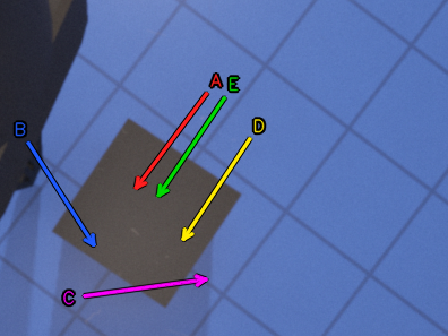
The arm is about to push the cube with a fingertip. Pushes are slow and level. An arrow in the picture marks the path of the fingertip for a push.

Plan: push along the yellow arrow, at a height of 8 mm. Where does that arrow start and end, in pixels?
From (249, 138) to (183, 239)

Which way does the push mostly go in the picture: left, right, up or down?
down

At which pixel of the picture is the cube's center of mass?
(142, 217)

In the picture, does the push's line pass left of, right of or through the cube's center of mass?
Right of it

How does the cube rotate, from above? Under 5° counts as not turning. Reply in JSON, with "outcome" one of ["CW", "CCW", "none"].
{"outcome": "CW"}
